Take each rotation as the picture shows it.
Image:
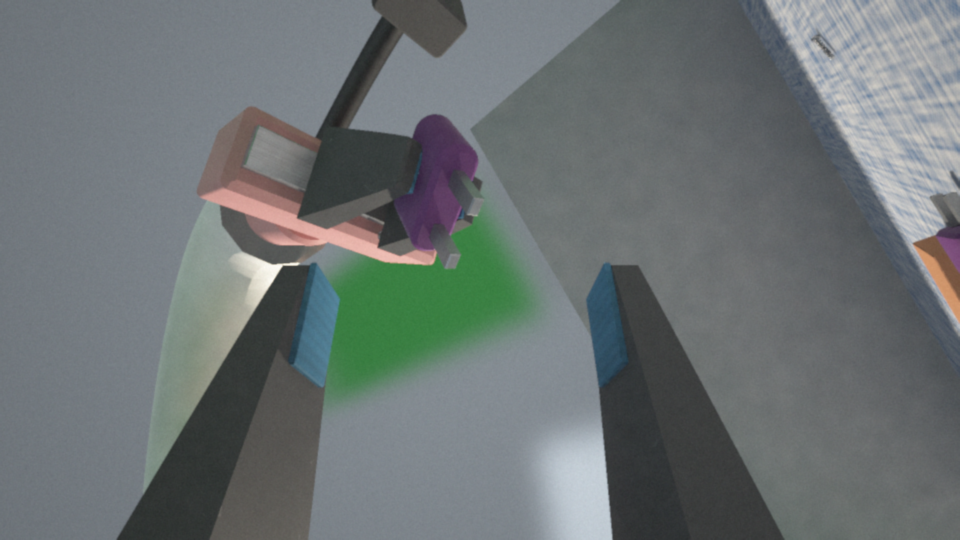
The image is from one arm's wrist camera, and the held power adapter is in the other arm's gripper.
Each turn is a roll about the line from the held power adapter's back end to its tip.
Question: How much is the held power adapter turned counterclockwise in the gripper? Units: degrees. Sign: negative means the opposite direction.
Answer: +19
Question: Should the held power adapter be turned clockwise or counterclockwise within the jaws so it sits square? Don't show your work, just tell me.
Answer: Clockwise
